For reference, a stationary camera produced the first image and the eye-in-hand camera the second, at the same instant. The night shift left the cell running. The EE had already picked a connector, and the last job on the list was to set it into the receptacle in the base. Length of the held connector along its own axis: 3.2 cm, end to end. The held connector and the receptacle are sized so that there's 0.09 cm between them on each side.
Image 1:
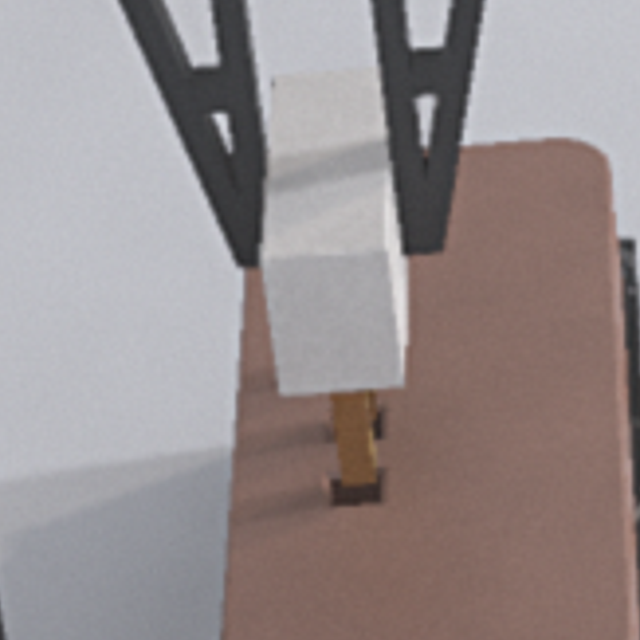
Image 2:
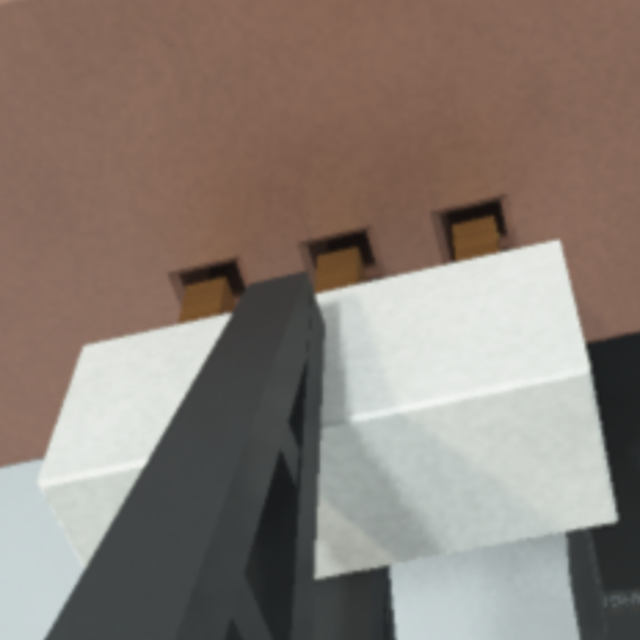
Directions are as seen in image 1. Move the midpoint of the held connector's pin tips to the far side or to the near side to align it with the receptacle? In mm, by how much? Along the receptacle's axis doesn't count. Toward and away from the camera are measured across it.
0 mm
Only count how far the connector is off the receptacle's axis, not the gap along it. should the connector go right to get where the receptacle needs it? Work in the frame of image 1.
no
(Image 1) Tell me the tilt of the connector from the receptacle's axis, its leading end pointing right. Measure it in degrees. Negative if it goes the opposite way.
0
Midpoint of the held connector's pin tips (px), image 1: (361,410)
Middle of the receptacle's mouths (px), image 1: (355,423)
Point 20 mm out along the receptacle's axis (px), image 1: (335,270)
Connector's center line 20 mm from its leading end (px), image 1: (340,256)
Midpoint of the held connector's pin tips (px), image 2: (343,269)
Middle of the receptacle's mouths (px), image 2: (344,268)
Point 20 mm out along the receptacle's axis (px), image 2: (339,395)
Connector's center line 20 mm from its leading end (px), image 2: (336,399)
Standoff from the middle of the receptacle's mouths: 2 mm
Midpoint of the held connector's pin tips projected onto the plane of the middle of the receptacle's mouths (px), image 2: (343,260)
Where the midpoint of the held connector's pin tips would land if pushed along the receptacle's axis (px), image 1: (362,423)
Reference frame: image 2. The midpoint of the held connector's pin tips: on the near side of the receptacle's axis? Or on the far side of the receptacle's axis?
Near side
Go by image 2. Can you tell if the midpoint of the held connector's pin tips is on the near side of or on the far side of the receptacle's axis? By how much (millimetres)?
1 mm to the near side
